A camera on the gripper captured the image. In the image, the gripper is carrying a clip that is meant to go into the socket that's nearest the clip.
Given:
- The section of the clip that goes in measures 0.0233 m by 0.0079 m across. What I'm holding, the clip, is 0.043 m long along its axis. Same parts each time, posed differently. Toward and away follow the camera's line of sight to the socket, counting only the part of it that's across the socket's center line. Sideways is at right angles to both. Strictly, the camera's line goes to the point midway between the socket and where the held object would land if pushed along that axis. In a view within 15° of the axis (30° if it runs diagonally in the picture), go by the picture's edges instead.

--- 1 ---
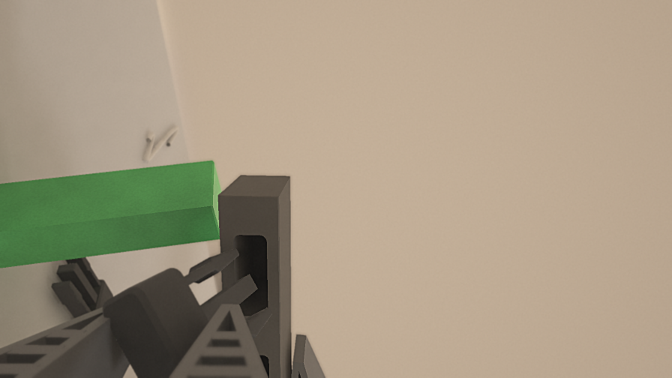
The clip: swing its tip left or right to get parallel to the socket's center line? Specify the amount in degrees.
13° left
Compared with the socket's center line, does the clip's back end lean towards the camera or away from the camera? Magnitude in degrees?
0°
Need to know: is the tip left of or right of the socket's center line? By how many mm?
0.7 mm left
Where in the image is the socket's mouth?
[250, 276]
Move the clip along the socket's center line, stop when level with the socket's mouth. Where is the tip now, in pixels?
[245, 280]
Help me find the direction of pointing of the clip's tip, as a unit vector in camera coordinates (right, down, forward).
[0.22, -0.11, 0.97]

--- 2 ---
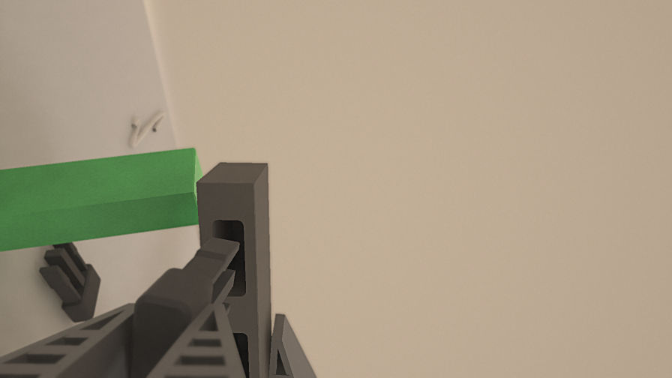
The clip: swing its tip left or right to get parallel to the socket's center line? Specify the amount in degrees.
4° left
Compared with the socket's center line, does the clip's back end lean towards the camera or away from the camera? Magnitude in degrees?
0°
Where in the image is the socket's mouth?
[229, 259]
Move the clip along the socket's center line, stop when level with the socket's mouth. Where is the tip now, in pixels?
[229, 258]
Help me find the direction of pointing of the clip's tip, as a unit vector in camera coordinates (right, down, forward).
[0.05, -0.22, 0.97]

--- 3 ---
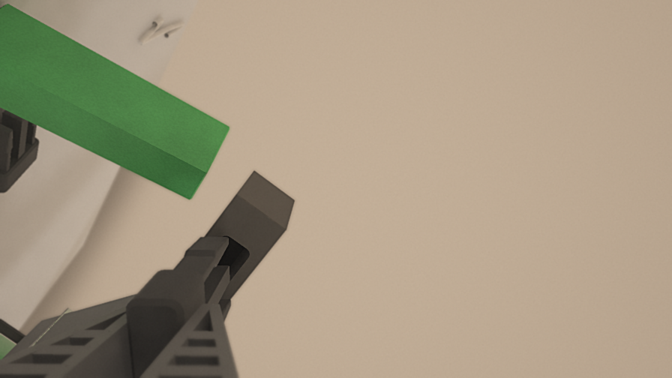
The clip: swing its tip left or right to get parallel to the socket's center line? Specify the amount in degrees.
1° left
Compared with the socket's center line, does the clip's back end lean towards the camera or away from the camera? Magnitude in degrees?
0°
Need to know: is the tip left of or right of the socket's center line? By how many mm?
0.2 mm right
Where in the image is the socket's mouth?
[213, 275]
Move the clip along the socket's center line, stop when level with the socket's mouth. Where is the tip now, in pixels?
[217, 270]
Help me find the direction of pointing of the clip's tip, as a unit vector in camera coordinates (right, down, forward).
[0.01, -0.24, 0.97]

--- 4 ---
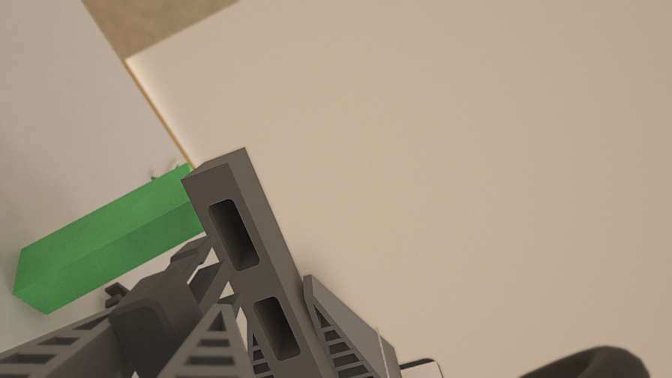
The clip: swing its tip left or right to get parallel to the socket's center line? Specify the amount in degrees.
0°
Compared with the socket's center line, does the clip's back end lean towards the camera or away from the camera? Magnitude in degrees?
0°
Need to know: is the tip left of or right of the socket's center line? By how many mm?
0.5 mm right
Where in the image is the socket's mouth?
[234, 235]
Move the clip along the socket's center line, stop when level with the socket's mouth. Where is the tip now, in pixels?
[235, 237]
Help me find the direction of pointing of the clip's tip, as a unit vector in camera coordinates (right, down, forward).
[0.00, -0.26, 0.97]

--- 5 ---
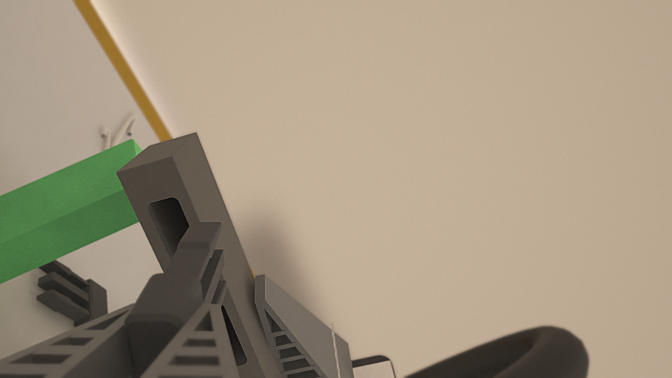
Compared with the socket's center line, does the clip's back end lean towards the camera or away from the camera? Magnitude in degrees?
4° away
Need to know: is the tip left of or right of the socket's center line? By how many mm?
10.4 mm right
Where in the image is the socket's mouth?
[177, 237]
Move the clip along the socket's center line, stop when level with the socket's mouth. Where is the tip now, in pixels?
[217, 238]
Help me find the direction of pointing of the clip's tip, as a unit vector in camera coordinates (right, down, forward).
[-0.03, -0.40, 0.92]

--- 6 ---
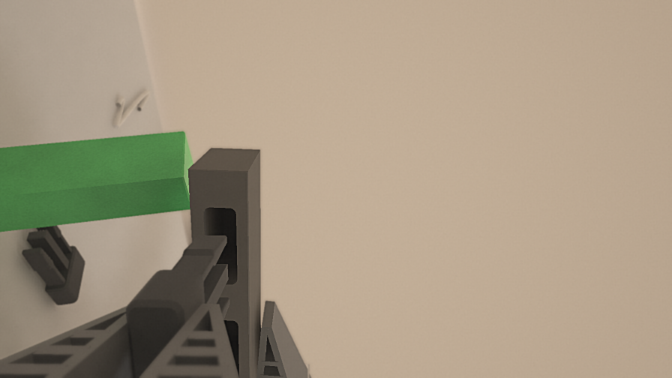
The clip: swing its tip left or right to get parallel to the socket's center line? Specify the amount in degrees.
2° left
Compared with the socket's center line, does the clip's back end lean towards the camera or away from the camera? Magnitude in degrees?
1° towards
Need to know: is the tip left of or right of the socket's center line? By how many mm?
1.2 mm right
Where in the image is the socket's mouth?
[220, 247]
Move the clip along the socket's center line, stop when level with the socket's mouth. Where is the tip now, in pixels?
[221, 254]
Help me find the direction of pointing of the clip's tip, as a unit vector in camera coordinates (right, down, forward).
[-0.01, -0.26, 0.97]

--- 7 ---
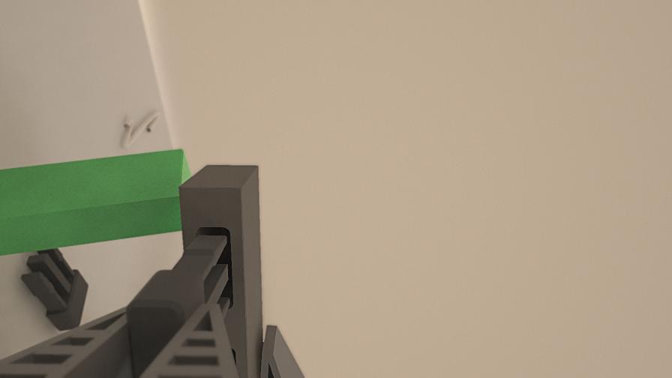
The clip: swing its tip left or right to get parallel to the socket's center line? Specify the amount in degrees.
0°
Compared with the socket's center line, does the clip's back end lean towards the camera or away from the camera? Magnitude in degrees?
0°
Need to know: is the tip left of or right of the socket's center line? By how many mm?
0.0 mm
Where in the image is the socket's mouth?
[215, 269]
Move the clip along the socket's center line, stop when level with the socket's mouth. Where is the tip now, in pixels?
[215, 269]
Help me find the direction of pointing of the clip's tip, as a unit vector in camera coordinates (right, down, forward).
[-0.01, -0.26, 0.97]

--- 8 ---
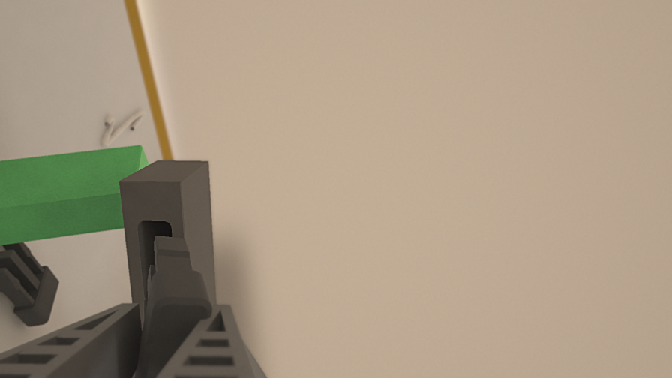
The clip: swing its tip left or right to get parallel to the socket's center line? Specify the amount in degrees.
16° right
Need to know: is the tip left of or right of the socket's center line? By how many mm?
3.2 mm right
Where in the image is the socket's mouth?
[157, 262]
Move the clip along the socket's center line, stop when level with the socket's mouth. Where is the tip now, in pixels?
[170, 264]
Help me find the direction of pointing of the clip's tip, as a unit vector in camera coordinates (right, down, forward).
[-0.37, -0.25, 0.89]
